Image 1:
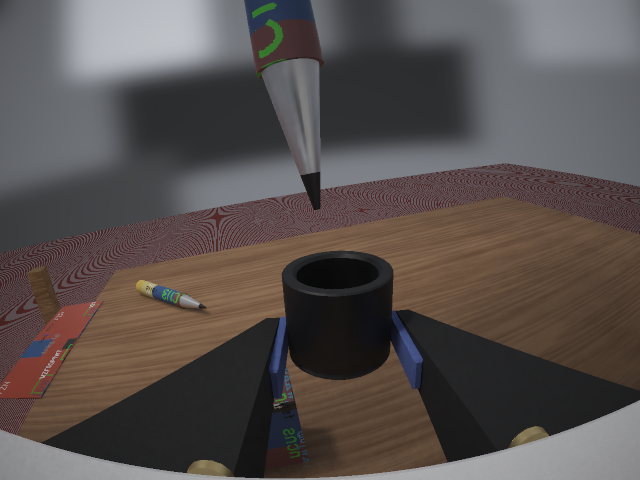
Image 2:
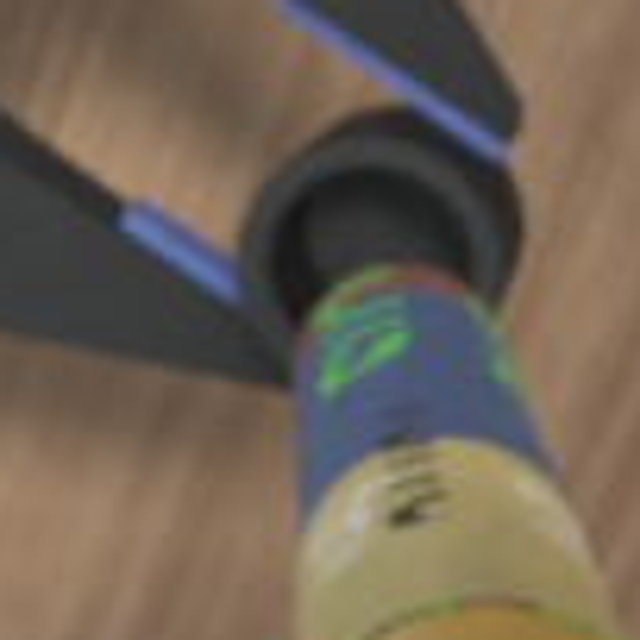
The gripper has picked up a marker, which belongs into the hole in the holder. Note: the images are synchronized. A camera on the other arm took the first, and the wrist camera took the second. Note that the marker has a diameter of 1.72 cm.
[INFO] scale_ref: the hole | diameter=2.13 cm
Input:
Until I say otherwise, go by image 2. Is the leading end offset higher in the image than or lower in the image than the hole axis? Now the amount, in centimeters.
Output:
0.2 cm higher
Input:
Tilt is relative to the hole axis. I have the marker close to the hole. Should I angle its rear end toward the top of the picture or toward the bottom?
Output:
Bottom
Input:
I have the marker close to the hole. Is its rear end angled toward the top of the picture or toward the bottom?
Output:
Top
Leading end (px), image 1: (317, 209)
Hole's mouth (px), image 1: (337, 269)
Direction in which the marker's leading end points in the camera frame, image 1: [0.19, 0.97, 0.15]
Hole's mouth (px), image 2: (367, 271)
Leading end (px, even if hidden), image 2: (383, 282)
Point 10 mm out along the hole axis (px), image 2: (351, 292)
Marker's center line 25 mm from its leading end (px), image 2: (394, 337)
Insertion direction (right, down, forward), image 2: [0.16, -0.15, 0.98]
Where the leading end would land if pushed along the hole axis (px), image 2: (406, 249)
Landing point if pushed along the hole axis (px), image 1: (320, 267)
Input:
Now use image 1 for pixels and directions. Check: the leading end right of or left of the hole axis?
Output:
Left
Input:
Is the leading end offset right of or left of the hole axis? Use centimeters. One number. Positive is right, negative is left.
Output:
-0.4
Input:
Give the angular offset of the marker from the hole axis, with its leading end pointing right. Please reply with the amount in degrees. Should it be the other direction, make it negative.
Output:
8.1
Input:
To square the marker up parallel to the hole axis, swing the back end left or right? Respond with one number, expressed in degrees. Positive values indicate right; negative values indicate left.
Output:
8.1
